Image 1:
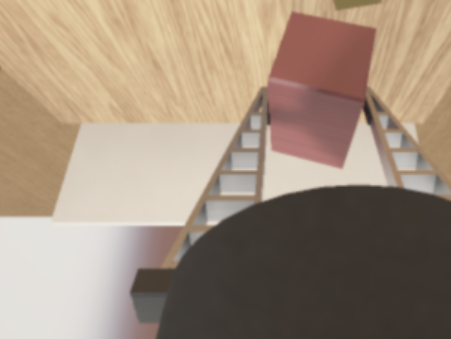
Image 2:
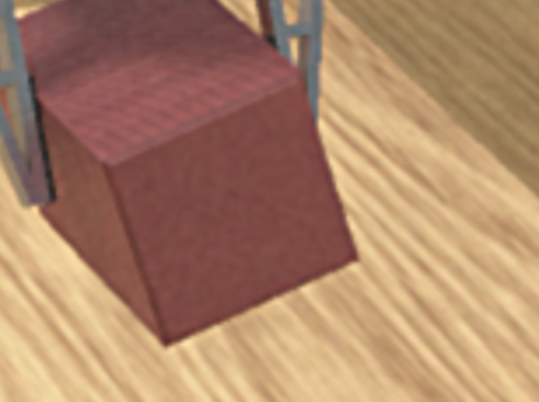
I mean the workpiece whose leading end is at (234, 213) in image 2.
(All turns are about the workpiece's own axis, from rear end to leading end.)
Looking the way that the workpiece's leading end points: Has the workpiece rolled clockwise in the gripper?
yes
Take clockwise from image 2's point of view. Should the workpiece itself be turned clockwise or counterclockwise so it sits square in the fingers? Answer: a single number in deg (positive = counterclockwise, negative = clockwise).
-15
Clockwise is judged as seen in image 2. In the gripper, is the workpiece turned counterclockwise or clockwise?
counterclockwise
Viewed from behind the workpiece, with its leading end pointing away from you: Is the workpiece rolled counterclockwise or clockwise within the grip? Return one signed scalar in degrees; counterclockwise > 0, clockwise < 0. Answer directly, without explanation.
-15
